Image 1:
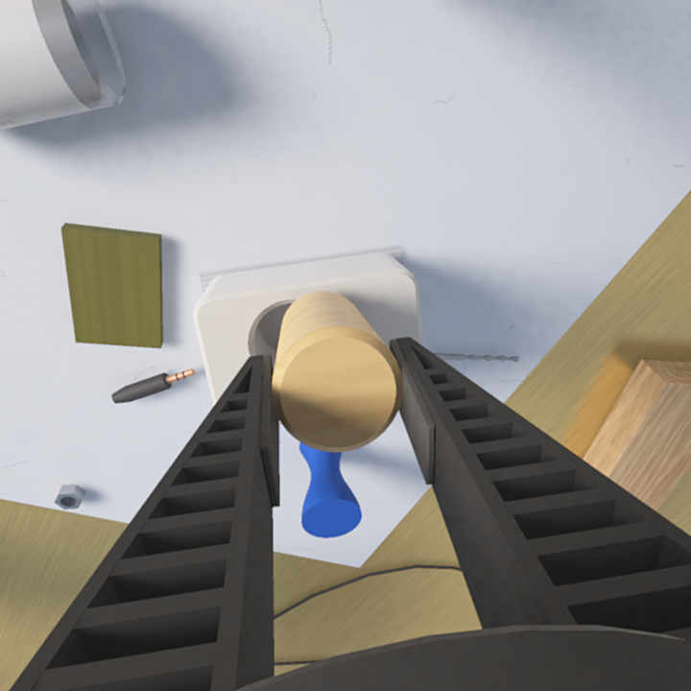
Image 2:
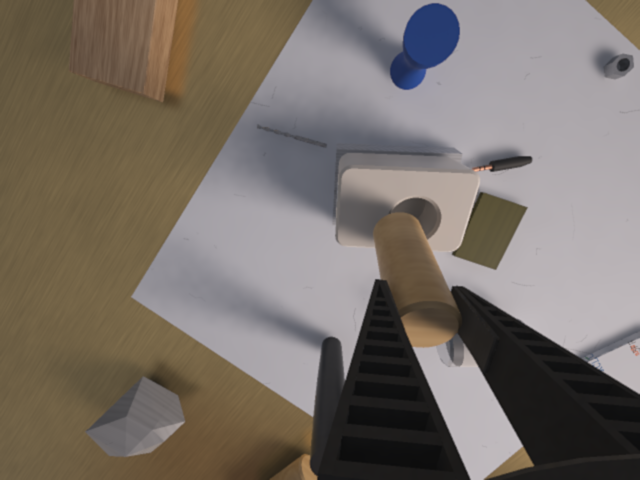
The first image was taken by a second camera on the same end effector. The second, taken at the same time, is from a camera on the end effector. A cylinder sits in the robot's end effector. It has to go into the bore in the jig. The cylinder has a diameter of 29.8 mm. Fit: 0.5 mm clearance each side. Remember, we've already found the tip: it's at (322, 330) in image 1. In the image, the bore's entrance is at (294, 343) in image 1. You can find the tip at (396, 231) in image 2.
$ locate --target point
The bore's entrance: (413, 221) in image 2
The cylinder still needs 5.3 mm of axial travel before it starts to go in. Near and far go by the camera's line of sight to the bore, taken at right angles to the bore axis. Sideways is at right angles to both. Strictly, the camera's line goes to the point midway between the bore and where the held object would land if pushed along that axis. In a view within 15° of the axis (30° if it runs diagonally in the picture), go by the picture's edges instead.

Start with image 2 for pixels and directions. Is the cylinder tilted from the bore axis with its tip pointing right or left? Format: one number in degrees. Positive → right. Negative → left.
4
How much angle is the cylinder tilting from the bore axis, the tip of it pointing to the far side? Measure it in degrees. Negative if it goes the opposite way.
-6
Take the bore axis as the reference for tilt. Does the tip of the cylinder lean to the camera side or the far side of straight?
It leans to the camera side, by 6°.
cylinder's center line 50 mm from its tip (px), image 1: (331, 365)
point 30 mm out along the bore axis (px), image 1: (295, 373)
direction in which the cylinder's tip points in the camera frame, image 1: [-0.09, -0.22, 0.97]
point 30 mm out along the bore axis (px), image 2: (426, 243)
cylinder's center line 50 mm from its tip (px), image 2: (412, 286)
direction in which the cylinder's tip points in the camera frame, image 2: [0.07, -0.57, 0.82]
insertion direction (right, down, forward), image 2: [0.06, -0.47, 0.88]
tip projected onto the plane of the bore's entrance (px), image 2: (394, 227)
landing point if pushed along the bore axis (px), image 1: (321, 326)
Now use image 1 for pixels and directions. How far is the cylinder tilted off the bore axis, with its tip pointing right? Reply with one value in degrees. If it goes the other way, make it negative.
0
